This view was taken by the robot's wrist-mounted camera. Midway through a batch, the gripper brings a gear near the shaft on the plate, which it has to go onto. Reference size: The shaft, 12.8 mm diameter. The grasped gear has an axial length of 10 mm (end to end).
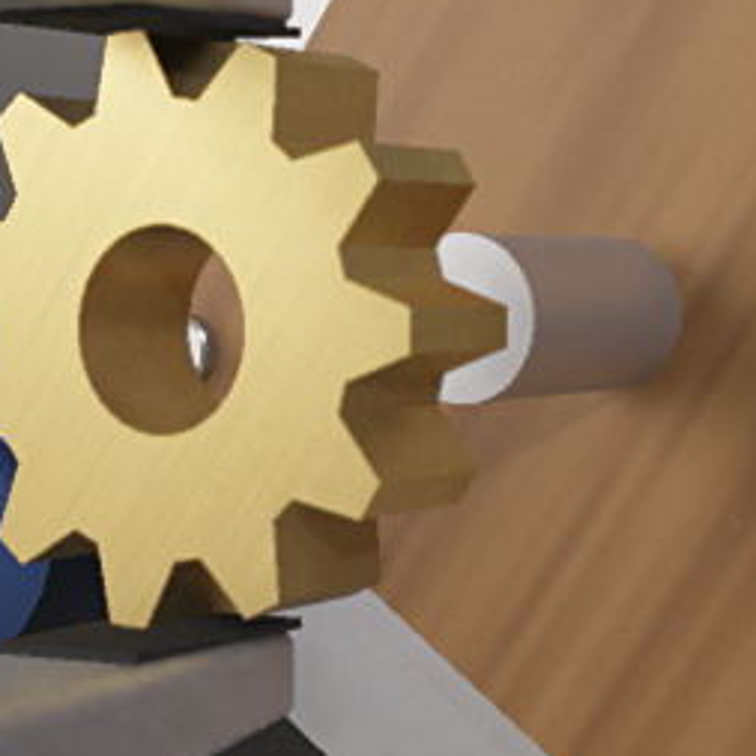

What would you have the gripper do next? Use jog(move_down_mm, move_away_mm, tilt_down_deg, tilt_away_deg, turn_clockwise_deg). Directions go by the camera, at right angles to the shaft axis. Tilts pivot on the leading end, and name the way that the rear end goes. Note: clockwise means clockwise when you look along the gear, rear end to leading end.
jog(0.0, 0.0, 0, 0, 0)
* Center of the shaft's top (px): (461, 318)
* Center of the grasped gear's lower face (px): (268, 325)
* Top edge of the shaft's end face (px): (458, 233)
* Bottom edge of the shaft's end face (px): (464, 403)
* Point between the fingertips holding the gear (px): (234, 326)
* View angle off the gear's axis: 40°
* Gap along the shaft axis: 21 mm
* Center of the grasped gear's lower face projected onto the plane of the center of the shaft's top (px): (461, 318)
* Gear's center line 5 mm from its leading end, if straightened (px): (215, 327)
